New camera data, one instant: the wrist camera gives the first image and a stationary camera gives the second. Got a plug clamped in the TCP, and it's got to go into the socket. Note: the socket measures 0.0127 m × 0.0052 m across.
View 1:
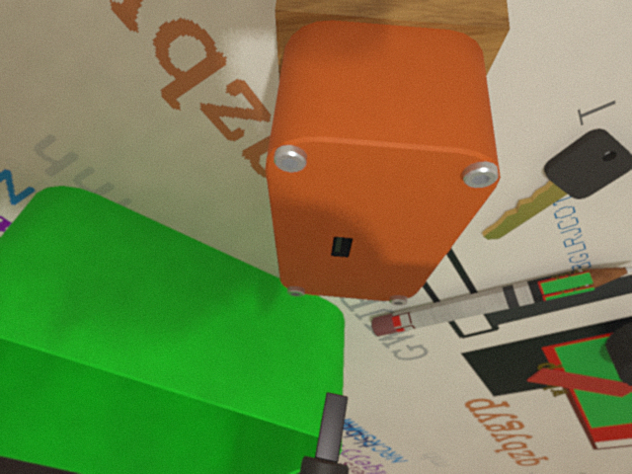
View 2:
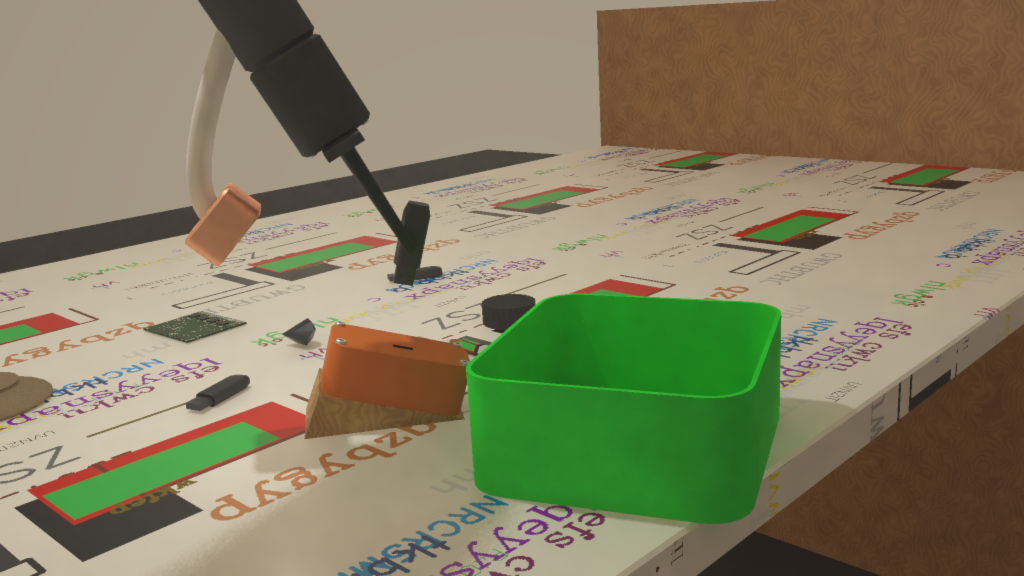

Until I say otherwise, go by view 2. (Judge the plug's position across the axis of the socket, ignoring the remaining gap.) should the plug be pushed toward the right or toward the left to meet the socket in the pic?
toward the right
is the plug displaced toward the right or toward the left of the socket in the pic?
toward the left
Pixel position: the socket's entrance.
(403, 347)
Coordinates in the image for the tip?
(402, 283)
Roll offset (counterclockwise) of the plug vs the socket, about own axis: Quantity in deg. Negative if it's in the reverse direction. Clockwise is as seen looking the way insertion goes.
2
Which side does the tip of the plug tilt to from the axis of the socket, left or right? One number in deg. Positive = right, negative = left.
1
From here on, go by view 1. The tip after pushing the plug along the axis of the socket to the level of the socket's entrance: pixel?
(345, 233)
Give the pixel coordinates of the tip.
(335, 398)
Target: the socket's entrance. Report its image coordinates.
(341, 247)
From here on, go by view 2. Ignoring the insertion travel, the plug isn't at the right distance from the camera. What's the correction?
Move it farther from the camera.
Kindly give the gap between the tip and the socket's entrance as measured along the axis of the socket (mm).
40 mm
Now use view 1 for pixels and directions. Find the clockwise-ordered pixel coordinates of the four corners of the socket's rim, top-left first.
(333, 236), (353, 238), (348, 257), (330, 256)
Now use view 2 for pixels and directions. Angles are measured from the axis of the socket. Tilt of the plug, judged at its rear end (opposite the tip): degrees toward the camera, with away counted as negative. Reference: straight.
7°
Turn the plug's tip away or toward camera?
toward
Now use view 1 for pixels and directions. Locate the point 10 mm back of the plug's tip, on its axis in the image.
(327, 450)
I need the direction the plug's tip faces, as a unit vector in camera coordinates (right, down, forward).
[0.20, -0.86, 0.48]
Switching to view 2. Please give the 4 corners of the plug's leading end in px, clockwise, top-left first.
(392, 280), (412, 283), (413, 286), (393, 283)
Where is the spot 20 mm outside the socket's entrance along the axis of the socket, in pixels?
(410, 316)
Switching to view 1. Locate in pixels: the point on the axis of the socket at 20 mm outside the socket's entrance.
(337, 319)
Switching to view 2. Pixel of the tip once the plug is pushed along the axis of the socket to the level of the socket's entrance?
(389, 344)
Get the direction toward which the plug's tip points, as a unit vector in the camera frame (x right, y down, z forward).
[-0.22, 0.92, 0.32]
